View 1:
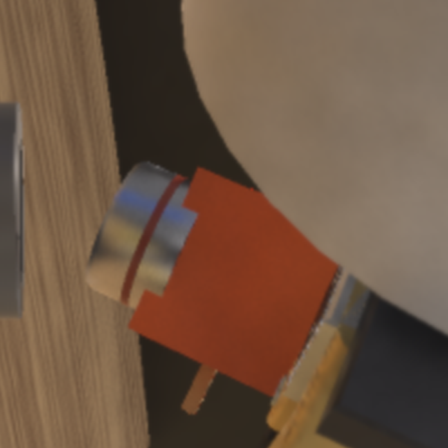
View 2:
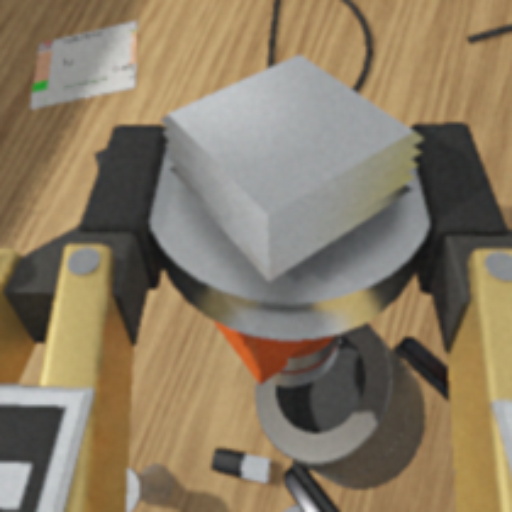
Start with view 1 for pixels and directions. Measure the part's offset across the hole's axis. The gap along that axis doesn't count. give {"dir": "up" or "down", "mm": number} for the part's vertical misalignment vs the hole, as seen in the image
{"dir": "down", "mm": 2}

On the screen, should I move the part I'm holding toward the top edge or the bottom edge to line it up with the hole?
top

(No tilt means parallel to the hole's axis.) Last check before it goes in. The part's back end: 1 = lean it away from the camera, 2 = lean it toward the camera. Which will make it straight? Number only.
1

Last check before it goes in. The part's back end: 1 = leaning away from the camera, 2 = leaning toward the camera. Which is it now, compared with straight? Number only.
2

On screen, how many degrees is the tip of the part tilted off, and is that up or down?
24°, up

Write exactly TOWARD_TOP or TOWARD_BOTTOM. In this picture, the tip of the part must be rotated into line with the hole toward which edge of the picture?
TOWARD_BOTTOM

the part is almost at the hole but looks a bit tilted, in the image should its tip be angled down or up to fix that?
its tip should be angled down.

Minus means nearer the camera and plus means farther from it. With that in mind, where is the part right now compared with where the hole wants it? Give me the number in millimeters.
+3 mm

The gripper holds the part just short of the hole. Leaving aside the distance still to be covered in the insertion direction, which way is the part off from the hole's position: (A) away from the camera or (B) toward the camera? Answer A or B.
A
